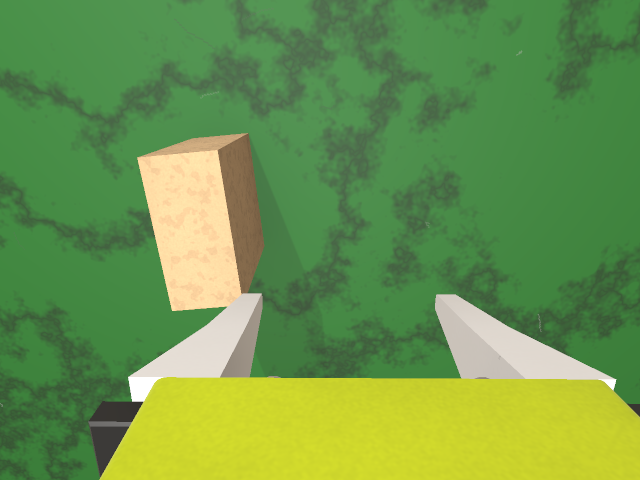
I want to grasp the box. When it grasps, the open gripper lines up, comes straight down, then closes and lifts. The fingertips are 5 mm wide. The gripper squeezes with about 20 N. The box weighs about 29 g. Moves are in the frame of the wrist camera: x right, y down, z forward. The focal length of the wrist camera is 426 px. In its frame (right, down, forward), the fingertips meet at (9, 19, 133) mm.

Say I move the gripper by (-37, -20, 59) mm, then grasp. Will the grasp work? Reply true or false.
false
